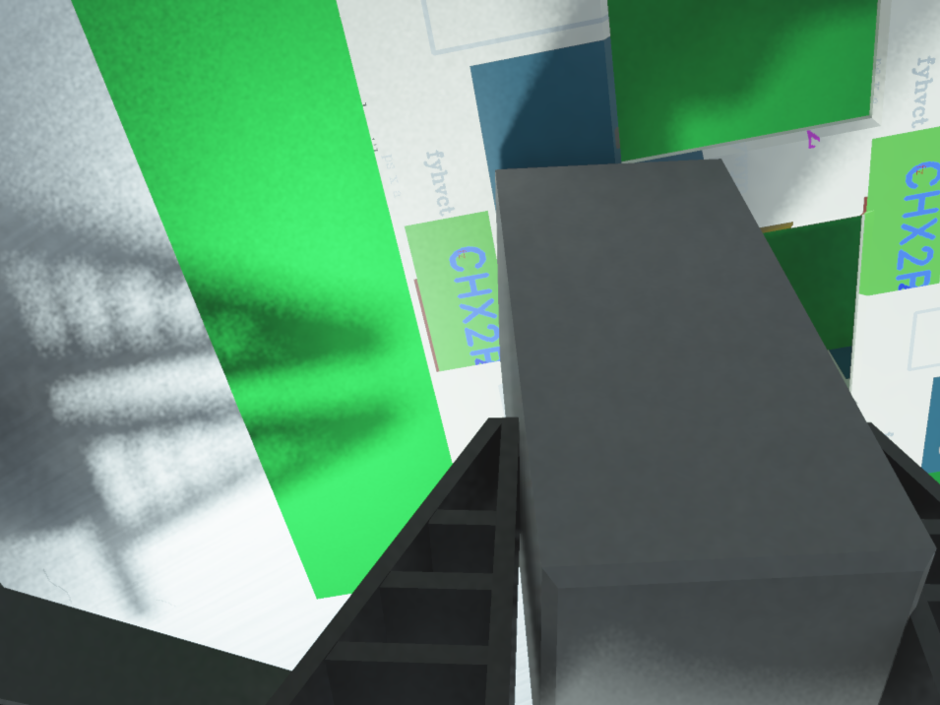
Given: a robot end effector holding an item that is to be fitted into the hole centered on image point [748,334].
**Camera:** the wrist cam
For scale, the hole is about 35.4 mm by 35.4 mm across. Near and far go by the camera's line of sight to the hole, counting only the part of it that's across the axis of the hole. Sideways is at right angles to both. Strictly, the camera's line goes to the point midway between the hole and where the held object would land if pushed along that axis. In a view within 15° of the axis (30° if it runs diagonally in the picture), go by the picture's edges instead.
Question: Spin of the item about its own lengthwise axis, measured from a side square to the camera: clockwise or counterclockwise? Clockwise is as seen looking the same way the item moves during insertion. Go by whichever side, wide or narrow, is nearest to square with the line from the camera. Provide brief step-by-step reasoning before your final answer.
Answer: Across its tip, its midline runs from (505, 263) to (699, 253)
Square to the camera, that would run from (508, 285) to (698, 231)
So it's rolled about 15° clockwise
Answer: Clockwise
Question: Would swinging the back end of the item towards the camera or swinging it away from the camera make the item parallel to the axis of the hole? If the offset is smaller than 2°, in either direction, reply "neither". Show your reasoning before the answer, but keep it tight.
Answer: If it were straight, the item would be seen about 32° from end-on
It's seen about 31° from end-on
Its back end leans 32 - 31 = 1° towards the camera, so its tip points away from the camera
Answer: neither
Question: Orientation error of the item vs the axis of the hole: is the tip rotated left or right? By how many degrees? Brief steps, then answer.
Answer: Tip at (602, 258)
50 mm back along its center line: (665, 491)
If it were straight, that would be at (678, 492)
The difference has a component of 11.2 px left
At about 9.34 px/mm, that's 11.2 / 9.34 = 1.2 mm
Its back end leans asin(1.2 / 50) = 1° that way, so its tip points right
Answer: Right, 1°
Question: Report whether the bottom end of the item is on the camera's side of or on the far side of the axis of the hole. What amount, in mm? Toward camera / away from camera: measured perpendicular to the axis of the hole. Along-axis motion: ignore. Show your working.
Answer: Tip at (602, 258), hole at (748, 334)
Gap along the axis ≈ 2.1 mm
Pushed straight in, it lands at (599, 251)
Its miss has a component of 133.8 px towards the camera
Scale that way ≈ 5.25 px/mm
Offset = 133.8 / 5.25 = 25.5 mm
Answer: Camera's side, 25.5 mm
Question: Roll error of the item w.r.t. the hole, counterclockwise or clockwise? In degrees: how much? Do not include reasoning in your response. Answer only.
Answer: Clockwise, 8°
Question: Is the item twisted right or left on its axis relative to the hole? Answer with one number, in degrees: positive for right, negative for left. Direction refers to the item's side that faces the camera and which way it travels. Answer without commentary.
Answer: 8
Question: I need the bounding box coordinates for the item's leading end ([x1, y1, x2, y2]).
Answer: [503, 163, 709, 343]
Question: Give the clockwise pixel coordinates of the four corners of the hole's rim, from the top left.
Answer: (631, 260), (867, 217), (853, 399), (646, 435)
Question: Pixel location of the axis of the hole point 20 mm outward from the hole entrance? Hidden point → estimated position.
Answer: (787, 412)
